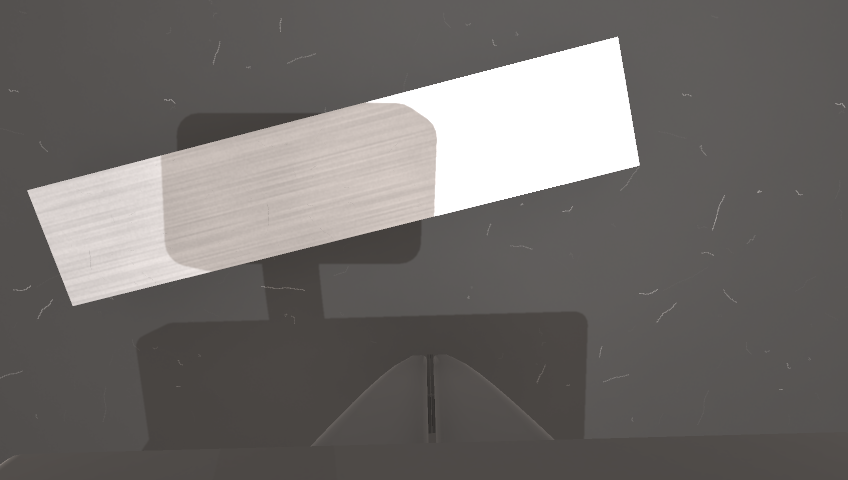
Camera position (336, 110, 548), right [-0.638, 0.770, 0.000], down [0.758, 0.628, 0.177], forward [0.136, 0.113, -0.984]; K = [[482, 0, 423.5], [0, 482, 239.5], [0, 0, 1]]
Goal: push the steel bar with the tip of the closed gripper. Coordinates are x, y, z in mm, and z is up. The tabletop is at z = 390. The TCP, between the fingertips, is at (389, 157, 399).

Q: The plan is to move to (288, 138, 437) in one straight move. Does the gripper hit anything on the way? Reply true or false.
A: false

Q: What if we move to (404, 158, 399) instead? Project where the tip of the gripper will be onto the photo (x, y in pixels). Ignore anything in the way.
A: (403, 403)
